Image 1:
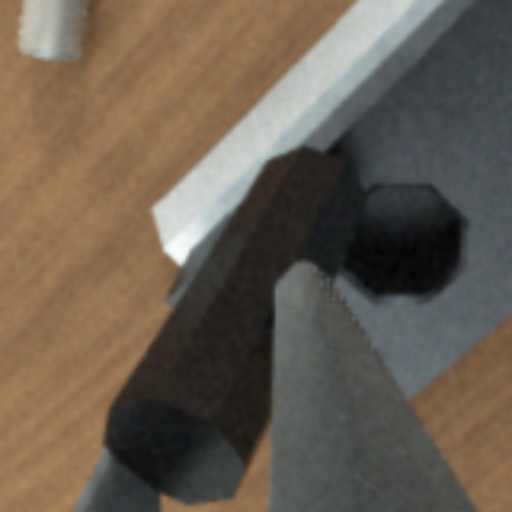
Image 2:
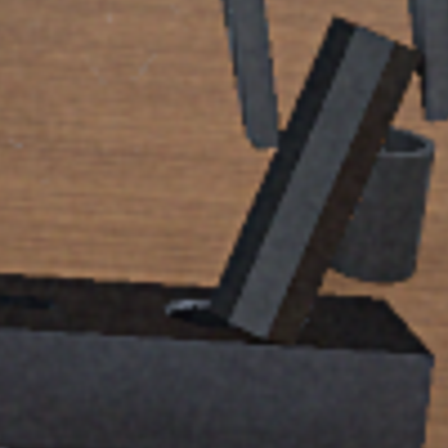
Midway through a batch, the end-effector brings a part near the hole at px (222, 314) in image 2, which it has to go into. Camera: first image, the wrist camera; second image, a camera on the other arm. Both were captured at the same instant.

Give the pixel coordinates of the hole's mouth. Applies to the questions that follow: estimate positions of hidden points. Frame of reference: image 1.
(401, 245)
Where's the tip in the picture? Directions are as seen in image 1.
(312, 195)
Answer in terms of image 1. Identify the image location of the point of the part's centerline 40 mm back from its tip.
(195, 413)
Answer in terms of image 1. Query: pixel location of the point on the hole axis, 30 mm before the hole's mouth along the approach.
(403, 359)
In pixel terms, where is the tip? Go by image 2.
(252, 323)
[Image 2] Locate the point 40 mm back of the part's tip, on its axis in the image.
(362, 71)
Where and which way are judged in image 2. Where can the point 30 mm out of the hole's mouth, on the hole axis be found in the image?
(240, 121)
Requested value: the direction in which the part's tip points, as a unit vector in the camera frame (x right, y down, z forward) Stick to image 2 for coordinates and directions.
[-0.38, 0.91, 0.14]
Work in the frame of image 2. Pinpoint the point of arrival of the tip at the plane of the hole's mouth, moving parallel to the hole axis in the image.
(251, 339)
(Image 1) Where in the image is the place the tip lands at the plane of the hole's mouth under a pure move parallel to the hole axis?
(313, 188)
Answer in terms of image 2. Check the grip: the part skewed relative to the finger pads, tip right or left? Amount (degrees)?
left, 31°
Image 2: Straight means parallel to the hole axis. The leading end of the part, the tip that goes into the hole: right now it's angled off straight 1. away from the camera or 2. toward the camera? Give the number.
2
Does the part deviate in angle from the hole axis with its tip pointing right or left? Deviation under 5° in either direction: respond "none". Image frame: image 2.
left
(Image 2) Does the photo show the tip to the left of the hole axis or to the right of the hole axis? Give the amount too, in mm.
right, 4.6 mm
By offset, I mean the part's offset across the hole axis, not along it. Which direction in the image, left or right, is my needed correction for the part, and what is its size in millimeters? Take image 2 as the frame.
Left, 4.6 mm
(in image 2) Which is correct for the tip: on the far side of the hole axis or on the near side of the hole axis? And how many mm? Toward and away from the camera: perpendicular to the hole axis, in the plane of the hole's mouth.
near side, 13.3 mm
